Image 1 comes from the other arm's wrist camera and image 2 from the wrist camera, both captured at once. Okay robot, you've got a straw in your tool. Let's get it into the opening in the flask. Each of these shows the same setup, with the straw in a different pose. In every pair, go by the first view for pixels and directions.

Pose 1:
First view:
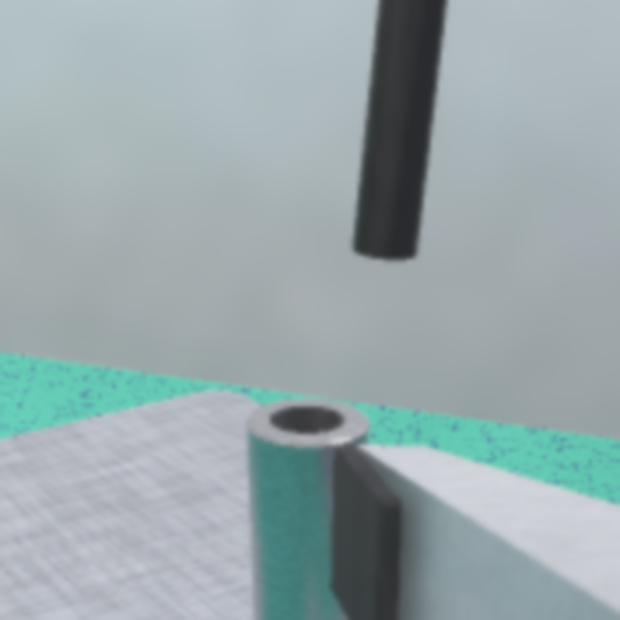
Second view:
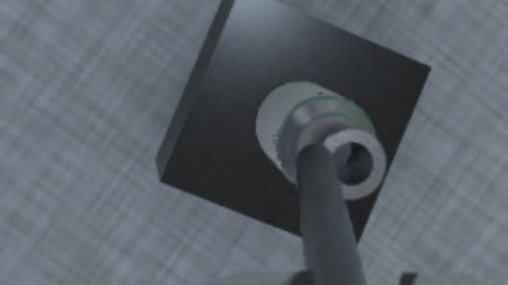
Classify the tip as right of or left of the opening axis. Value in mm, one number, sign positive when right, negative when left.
9.8
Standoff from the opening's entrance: 24.9 mm

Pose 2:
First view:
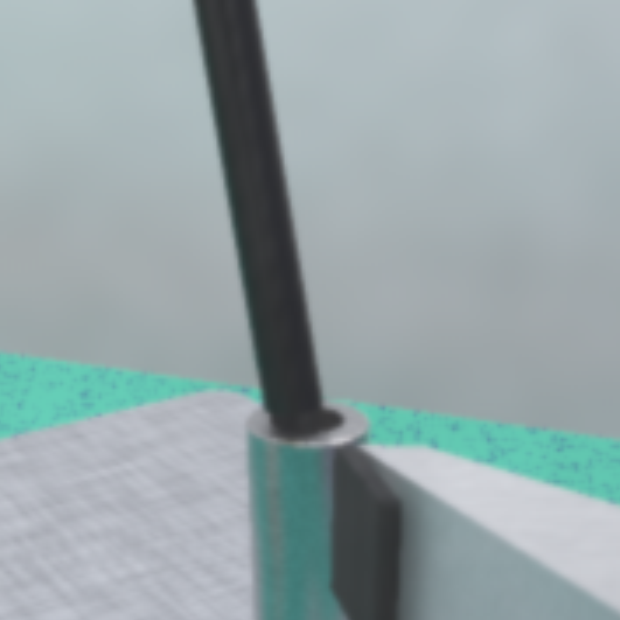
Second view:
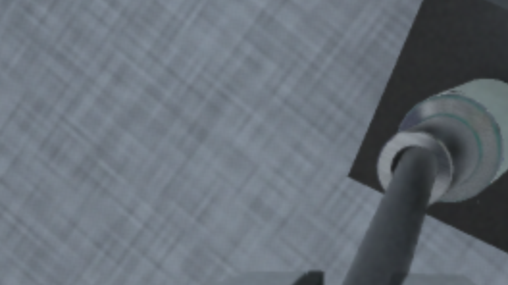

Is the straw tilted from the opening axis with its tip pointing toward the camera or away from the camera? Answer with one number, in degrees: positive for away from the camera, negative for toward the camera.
-4

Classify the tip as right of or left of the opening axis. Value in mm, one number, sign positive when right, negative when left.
-1.6
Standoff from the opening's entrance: 2.1 mm

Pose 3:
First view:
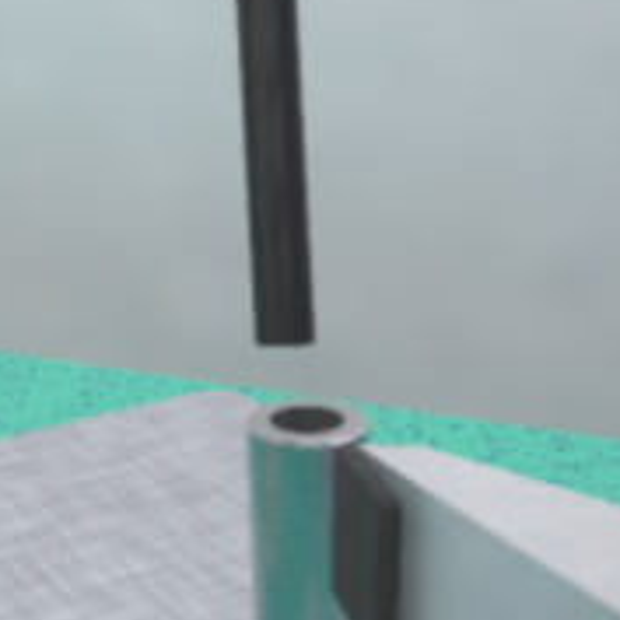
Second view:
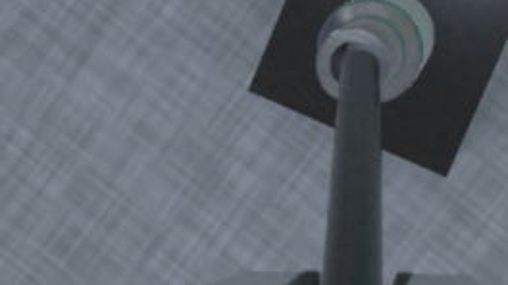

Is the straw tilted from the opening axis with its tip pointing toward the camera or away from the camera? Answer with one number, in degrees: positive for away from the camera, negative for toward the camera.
-10

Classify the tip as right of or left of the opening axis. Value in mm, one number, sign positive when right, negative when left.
-2.4
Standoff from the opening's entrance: 10.5 mm

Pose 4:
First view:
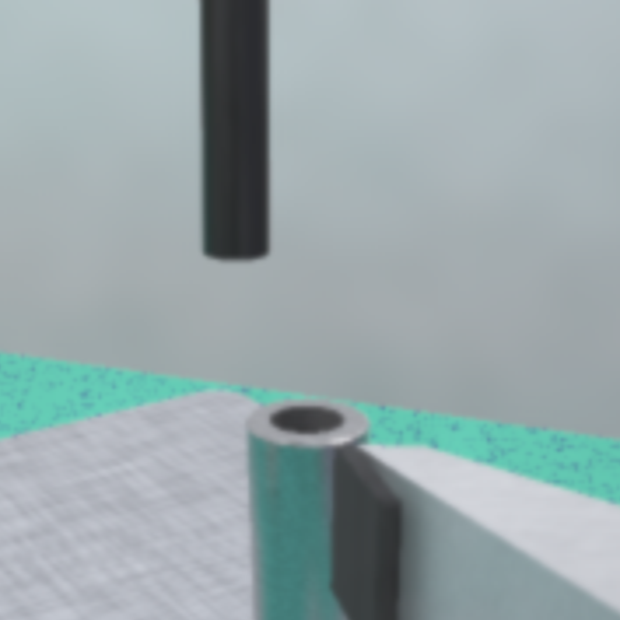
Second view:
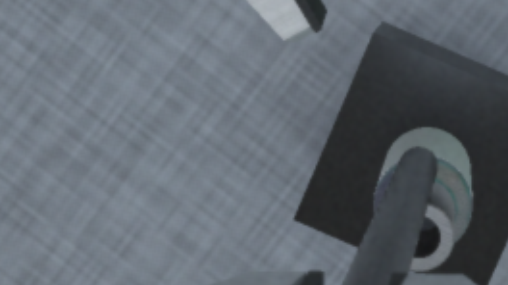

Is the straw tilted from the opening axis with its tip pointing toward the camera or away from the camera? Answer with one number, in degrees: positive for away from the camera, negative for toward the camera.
1

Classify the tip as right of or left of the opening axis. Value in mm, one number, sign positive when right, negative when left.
-7.8
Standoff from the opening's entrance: 28.9 mm

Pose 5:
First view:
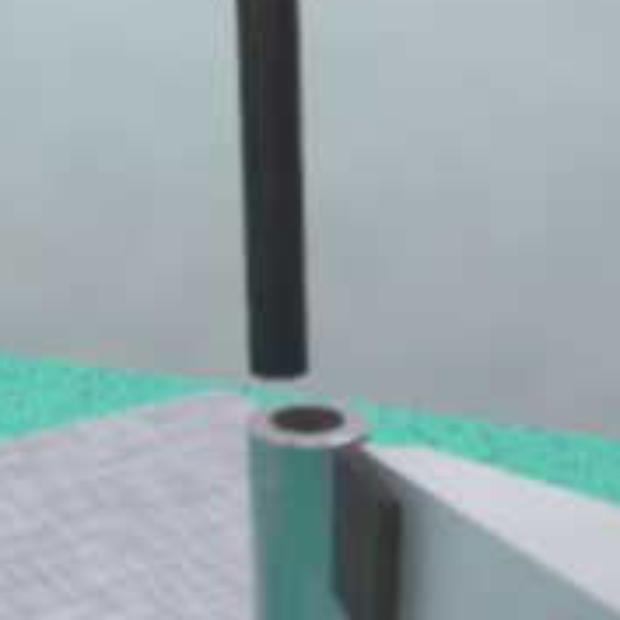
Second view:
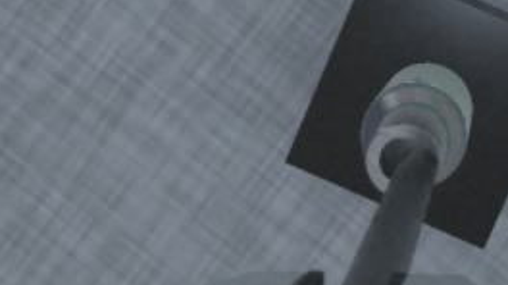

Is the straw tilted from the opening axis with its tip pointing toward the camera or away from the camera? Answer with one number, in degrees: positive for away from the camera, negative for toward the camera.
0

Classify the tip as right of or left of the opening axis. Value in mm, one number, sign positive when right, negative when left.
-3.4
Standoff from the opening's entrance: 6.5 mm
